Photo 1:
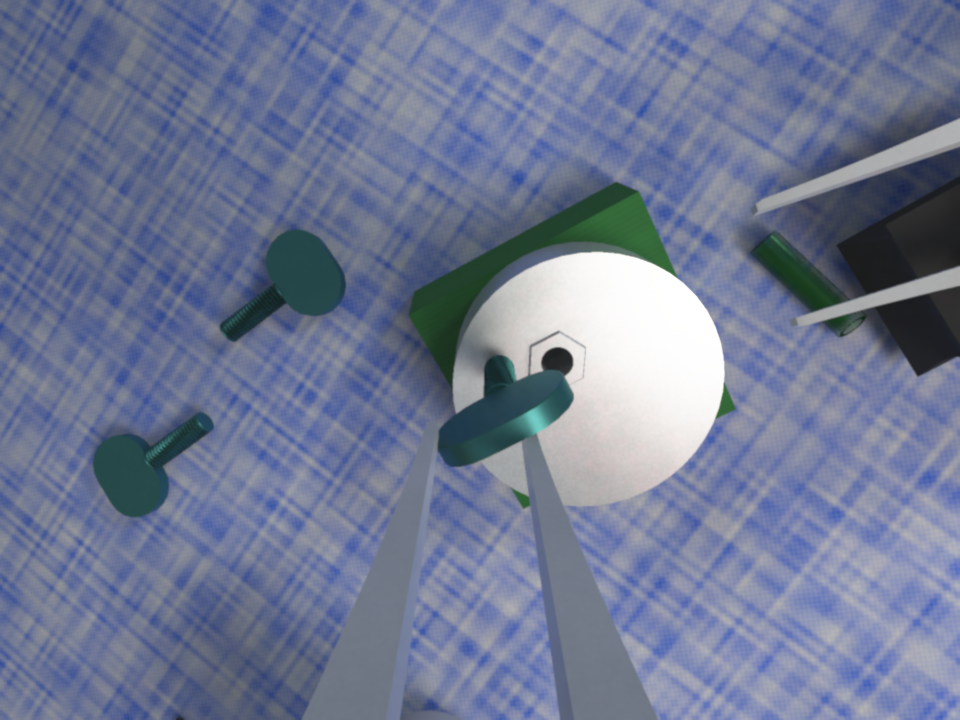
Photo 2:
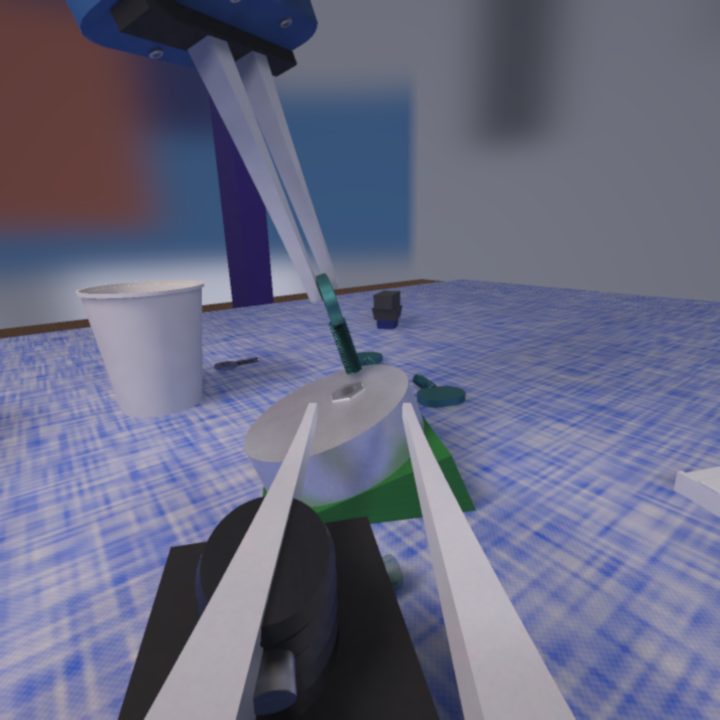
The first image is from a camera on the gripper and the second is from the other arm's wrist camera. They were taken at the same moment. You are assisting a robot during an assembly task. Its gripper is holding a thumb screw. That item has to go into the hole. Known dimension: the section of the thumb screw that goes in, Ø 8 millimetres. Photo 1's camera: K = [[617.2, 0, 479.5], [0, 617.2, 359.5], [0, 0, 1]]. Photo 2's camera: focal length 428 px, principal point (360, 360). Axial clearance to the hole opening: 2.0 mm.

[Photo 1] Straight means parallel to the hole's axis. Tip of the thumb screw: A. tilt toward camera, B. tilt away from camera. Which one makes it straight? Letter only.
A
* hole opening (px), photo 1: (557, 362)
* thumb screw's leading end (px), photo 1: (499, 369)
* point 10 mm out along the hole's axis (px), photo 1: (562, 375)
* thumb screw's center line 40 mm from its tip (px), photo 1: (503, 426)
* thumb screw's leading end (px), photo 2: (354, 371)
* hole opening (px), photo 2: (346, 390)
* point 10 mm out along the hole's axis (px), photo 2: (338, 370)
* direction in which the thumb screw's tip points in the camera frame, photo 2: [0.31, 0.89, 0.33]
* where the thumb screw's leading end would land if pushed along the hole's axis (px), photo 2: (355, 374)
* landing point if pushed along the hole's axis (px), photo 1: (499, 366)
